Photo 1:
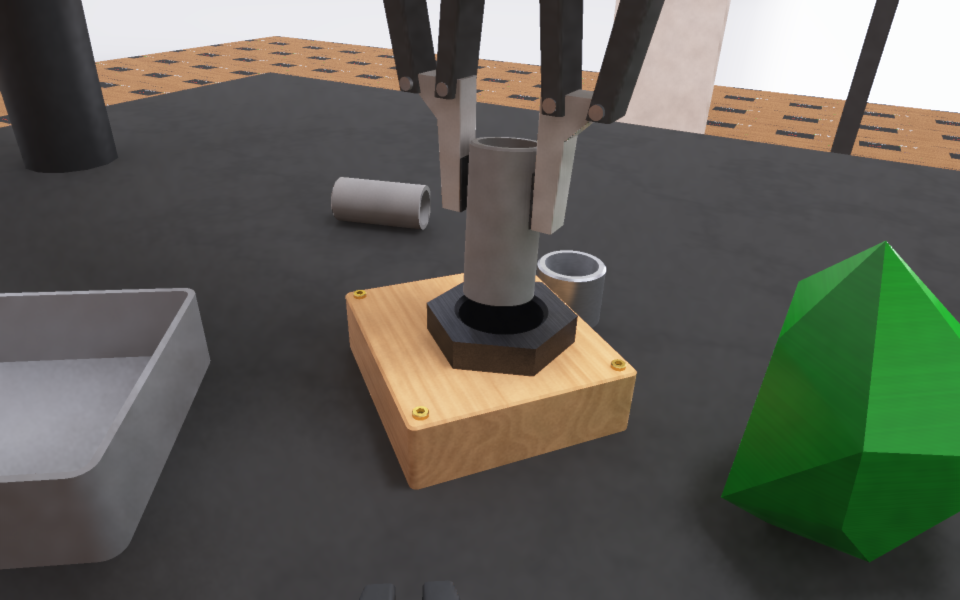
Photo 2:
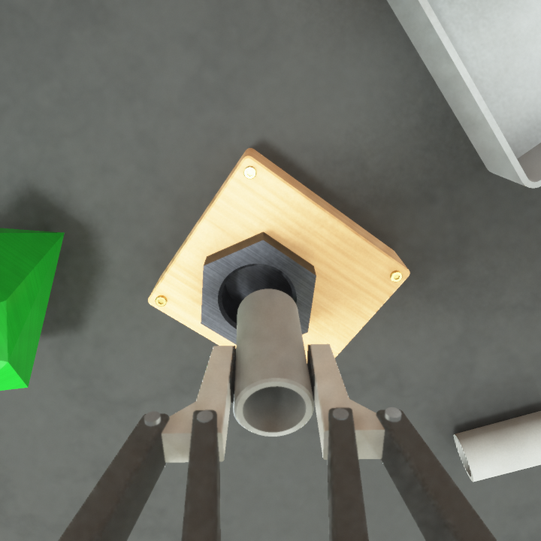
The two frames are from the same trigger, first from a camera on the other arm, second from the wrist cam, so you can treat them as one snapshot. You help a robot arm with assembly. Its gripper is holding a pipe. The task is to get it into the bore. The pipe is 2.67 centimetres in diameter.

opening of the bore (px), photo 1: (501, 309)
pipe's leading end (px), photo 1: (498, 292)
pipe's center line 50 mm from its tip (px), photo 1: (507, 158)
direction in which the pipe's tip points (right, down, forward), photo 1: [-0.05, 0.92, 0.39]
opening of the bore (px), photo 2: (257, 300)
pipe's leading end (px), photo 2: (267, 314)
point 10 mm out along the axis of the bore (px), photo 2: (256, 310)
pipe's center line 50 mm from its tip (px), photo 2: (273, 398)
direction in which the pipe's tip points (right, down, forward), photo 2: [-0.04, -0.49, 0.87]
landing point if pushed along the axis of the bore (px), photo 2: (267, 311)
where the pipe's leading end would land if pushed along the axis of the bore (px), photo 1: (498, 299)
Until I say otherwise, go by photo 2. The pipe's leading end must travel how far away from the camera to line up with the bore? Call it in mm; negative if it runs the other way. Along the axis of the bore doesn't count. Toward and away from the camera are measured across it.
-5.3
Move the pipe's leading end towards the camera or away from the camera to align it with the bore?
towards
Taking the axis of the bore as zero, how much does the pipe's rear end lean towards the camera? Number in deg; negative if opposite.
-6
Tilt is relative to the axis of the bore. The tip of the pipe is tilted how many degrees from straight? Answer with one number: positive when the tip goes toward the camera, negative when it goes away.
+6°
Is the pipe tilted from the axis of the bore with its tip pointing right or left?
left
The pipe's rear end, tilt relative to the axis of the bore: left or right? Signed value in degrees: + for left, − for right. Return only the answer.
-2
